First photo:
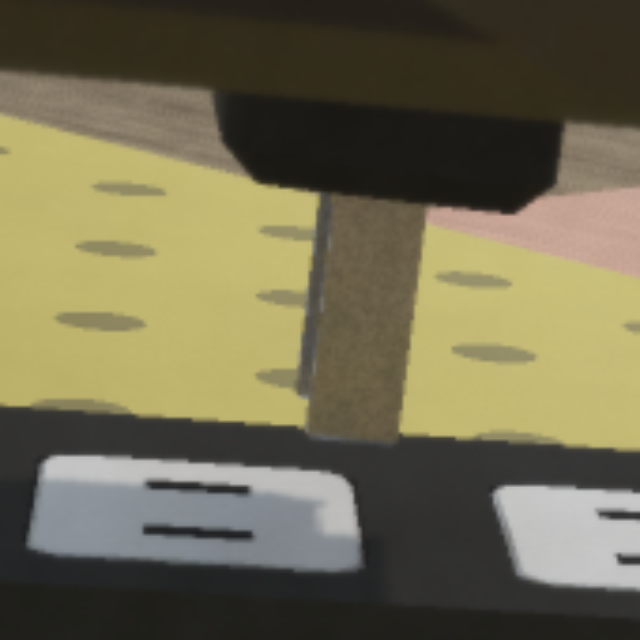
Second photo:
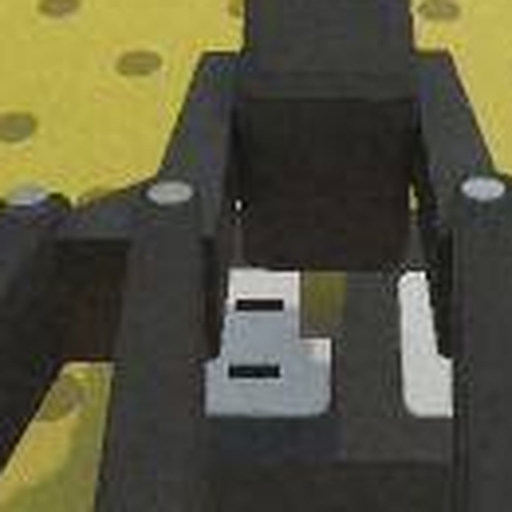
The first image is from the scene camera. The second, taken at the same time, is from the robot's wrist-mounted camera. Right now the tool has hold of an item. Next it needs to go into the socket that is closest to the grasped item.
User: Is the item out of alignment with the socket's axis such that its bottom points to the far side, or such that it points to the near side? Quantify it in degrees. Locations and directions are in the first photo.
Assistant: 0.6° to the near side
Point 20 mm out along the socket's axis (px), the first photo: (220, 234)

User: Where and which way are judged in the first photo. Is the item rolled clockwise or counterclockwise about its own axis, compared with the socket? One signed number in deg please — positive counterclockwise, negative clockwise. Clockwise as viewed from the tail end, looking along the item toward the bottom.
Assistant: 1.4

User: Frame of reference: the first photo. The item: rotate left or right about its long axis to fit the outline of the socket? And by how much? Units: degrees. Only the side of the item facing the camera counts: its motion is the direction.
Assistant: 1.4° left
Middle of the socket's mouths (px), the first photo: (198, 509)
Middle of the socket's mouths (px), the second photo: (256, 337)
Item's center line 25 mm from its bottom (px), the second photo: (324, 171)

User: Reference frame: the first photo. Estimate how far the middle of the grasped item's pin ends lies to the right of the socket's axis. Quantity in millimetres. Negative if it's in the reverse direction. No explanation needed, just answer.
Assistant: 9.6

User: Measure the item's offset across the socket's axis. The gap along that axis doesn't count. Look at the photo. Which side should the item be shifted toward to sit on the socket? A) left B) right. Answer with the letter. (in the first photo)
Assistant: A
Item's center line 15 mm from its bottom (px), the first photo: (370, 215)

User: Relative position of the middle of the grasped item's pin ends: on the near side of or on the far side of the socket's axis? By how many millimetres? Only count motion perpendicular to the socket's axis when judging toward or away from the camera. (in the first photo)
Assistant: 0.4 mm to the far side

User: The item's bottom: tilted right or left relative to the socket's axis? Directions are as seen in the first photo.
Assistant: Left

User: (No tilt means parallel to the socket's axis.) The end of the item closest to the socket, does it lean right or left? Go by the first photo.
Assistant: It leans left.
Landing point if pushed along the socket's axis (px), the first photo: (336, 518)
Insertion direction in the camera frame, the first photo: [-0.13, 0.97, 0.21]
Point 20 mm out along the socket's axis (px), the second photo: (251, 238)
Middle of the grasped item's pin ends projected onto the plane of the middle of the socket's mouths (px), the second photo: (320, 337)
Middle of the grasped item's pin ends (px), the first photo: (344, 420)
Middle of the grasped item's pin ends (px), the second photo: (319, 302)

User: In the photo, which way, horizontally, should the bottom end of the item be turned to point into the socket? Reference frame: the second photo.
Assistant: Right

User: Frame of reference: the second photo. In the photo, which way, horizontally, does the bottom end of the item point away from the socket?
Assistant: Left

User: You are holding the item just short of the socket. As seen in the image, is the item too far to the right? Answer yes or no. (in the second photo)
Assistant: Yes

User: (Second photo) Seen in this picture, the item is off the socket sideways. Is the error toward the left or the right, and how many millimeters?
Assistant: Toward the right, 9.6 mm
